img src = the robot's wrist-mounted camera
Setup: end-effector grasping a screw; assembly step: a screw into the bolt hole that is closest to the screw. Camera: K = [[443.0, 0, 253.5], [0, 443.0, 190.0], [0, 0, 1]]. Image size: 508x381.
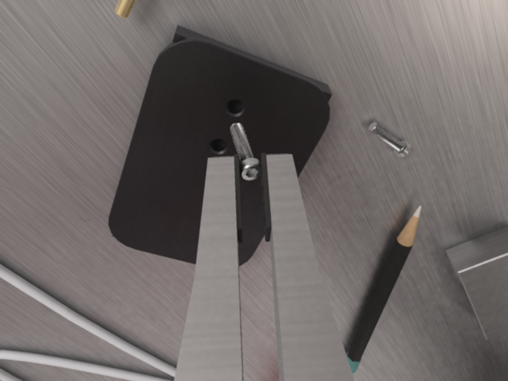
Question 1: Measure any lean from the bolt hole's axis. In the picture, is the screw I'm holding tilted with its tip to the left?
Yes
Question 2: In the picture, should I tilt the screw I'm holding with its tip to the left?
No
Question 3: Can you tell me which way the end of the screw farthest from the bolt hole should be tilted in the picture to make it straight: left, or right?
Left
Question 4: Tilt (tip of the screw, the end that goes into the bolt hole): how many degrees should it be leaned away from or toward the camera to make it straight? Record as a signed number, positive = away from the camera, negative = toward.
12°
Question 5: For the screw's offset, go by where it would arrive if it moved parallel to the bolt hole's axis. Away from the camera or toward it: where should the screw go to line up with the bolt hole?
Away from it
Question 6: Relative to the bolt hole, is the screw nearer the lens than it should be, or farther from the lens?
Nearer
